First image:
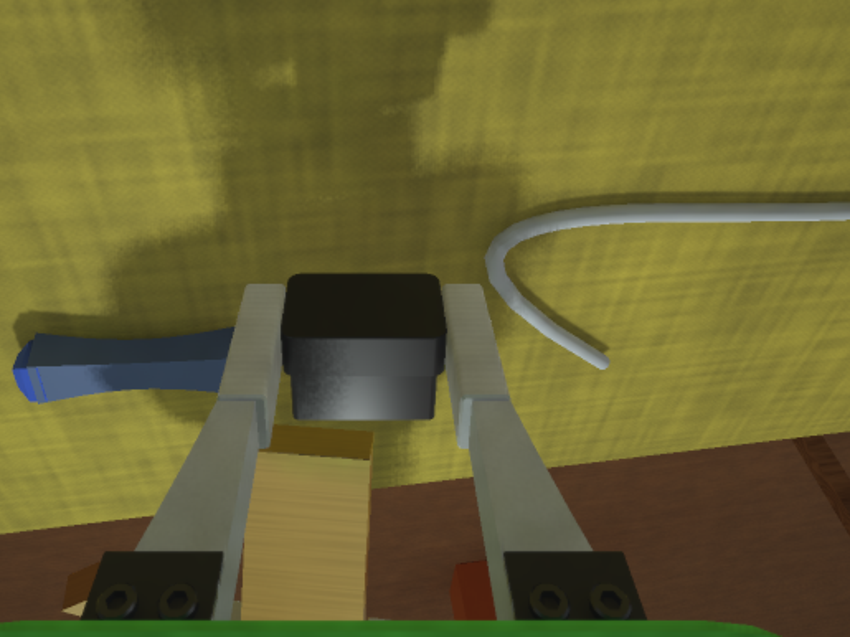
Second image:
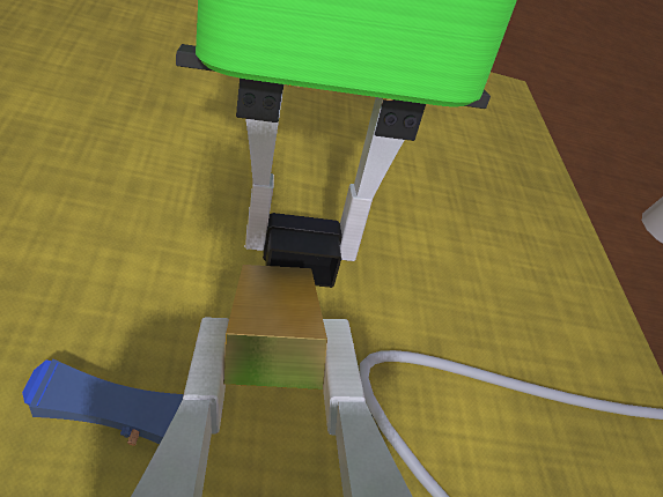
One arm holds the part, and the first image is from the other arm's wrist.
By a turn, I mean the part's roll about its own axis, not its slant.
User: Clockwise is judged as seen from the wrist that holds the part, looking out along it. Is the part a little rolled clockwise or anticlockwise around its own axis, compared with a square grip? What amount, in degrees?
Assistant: Clockwise, 3 degrees
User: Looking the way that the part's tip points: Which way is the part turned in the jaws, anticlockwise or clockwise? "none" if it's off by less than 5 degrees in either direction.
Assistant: none
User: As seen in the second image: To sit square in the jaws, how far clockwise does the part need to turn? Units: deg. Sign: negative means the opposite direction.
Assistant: -3
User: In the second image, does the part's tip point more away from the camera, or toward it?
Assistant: Away
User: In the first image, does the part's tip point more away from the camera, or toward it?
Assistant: Toward
